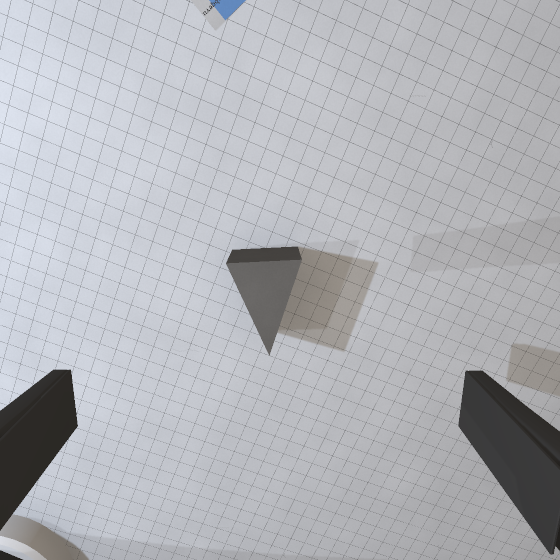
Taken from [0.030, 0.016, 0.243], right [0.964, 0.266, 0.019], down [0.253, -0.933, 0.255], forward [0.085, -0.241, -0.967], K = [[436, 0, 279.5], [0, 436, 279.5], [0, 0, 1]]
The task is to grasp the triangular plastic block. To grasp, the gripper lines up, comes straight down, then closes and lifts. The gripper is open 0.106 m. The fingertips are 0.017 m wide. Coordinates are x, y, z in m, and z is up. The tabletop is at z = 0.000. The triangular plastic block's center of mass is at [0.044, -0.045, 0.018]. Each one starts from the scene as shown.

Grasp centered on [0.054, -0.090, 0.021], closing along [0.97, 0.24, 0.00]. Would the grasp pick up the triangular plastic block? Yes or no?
No

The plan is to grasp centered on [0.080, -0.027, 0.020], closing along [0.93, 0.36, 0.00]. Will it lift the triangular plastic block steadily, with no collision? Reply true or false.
false
